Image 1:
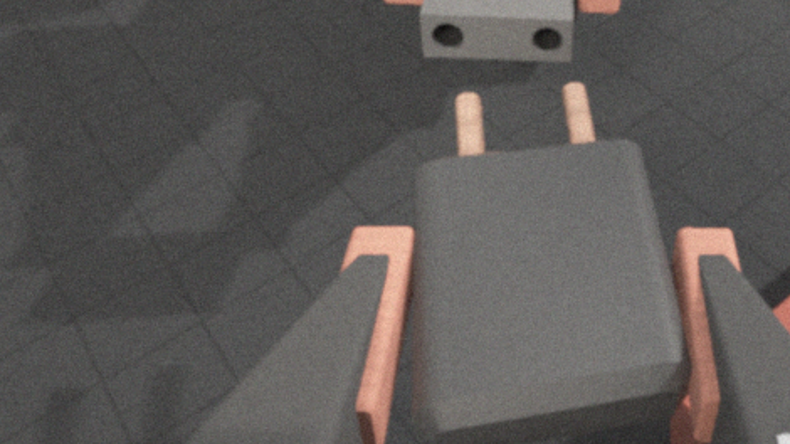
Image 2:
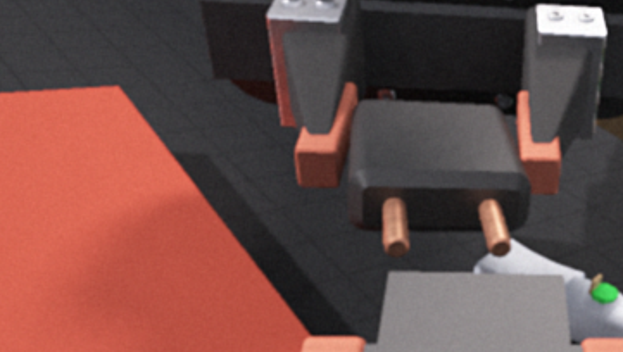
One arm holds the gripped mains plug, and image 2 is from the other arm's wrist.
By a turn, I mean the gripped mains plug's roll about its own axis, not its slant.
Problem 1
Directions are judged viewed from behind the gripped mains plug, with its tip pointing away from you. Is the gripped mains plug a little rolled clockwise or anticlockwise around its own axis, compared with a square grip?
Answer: Anticlockwise
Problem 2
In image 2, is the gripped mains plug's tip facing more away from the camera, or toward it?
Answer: Toward
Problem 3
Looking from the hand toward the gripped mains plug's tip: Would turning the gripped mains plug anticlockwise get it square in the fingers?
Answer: No
